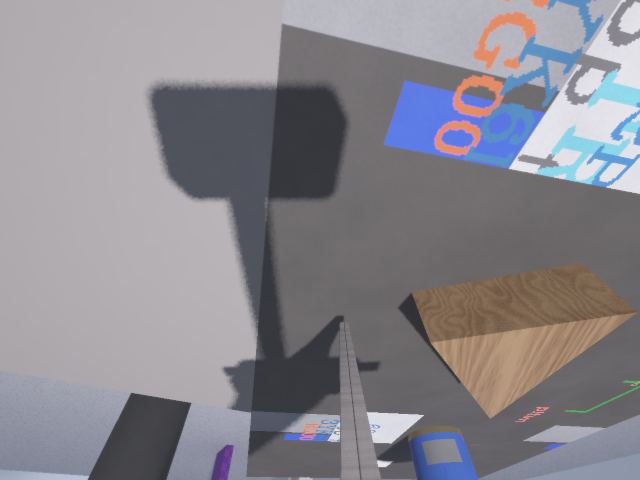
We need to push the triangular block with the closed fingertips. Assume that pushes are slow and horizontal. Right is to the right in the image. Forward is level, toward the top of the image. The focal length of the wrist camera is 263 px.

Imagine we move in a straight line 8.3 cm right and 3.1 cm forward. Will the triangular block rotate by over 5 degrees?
Yes.
